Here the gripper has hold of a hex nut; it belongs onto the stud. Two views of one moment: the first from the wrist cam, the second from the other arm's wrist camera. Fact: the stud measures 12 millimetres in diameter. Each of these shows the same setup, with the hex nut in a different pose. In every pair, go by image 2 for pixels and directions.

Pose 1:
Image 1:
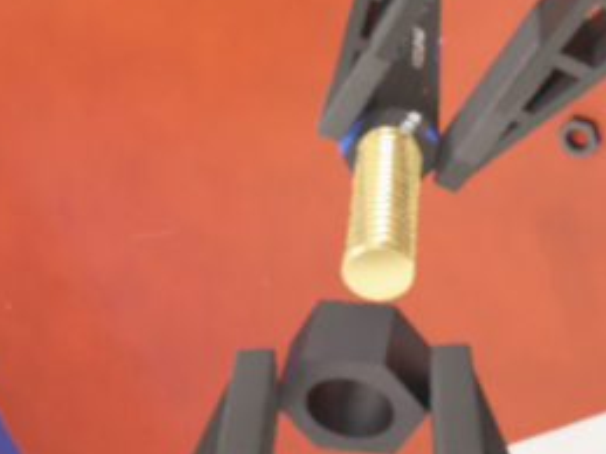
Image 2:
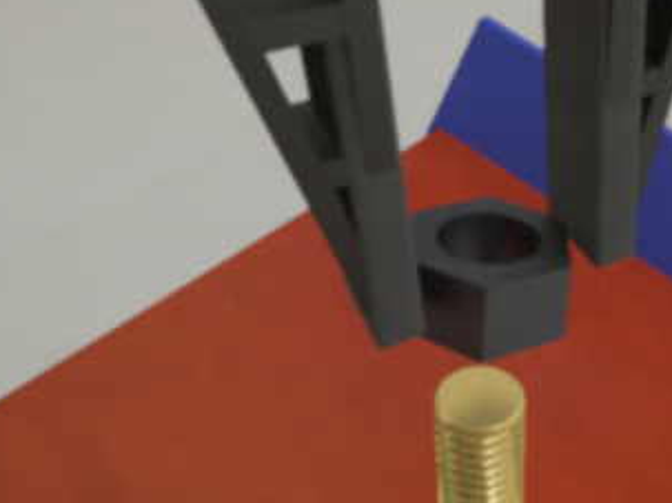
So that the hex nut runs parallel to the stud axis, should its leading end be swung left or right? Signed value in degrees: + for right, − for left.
+4

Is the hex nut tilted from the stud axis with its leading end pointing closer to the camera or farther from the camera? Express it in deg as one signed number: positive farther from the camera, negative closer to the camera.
-5

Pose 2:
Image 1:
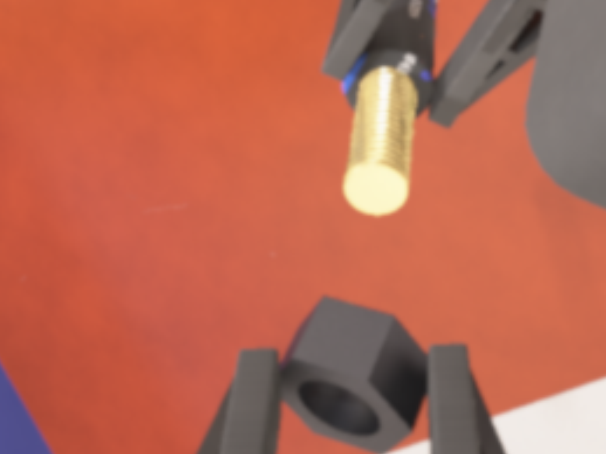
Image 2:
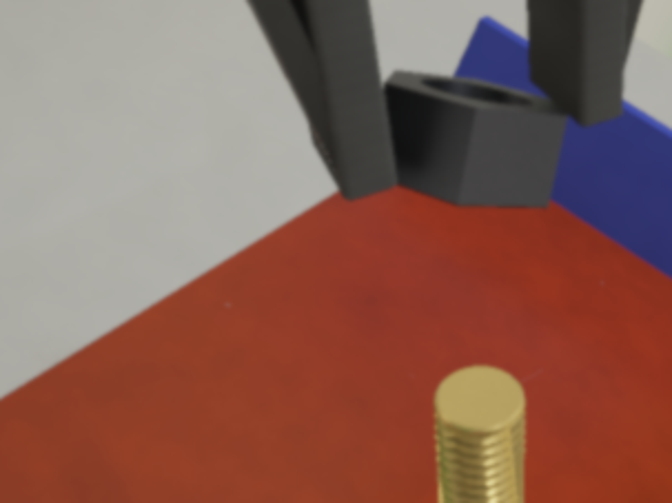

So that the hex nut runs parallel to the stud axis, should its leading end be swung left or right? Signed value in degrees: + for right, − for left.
+12

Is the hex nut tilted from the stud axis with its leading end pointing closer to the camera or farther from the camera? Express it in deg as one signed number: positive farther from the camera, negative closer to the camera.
-17

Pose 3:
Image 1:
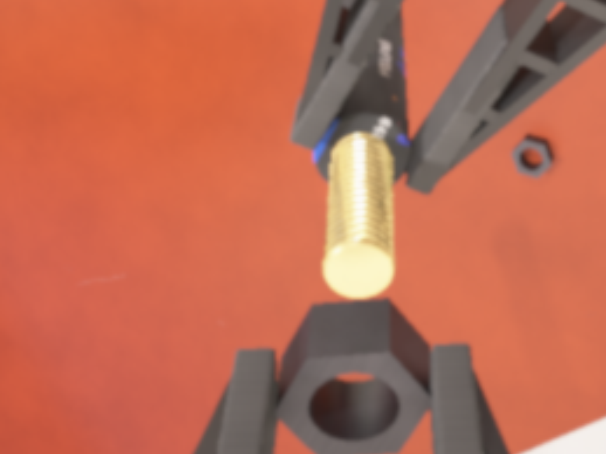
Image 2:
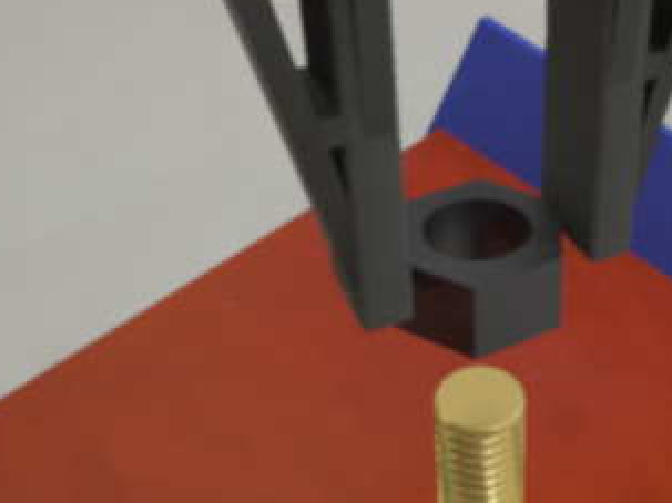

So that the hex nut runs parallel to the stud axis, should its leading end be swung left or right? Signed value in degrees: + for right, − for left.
0

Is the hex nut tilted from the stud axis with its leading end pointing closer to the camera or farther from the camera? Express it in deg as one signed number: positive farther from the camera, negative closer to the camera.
0

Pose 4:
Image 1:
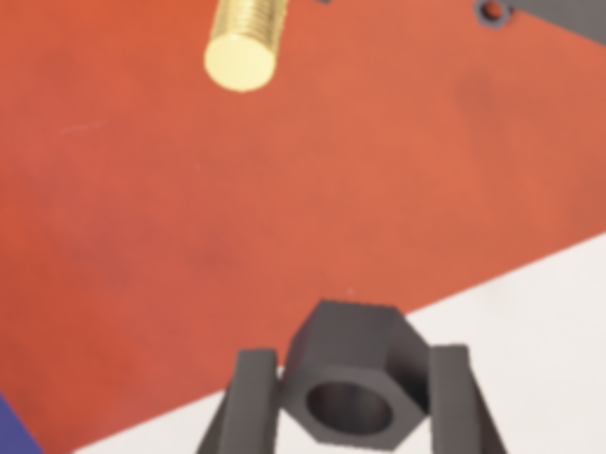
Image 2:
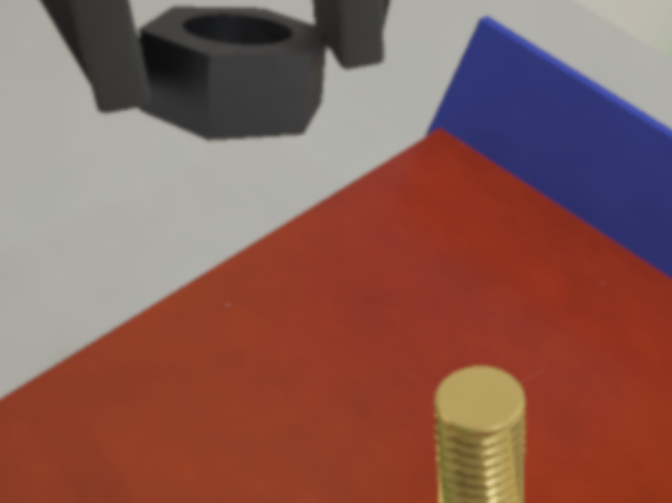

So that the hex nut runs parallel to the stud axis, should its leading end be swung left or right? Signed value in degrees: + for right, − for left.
+10

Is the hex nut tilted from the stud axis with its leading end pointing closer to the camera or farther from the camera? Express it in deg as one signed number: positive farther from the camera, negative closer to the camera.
-4
